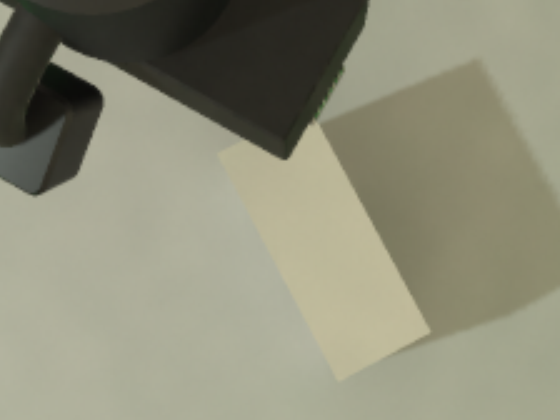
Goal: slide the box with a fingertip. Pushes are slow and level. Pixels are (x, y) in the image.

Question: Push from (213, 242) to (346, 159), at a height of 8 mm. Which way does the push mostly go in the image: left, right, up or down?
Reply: right

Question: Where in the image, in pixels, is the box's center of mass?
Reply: (322, 246)

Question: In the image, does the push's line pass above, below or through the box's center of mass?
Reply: Above it

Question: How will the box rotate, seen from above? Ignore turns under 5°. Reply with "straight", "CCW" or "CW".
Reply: CW
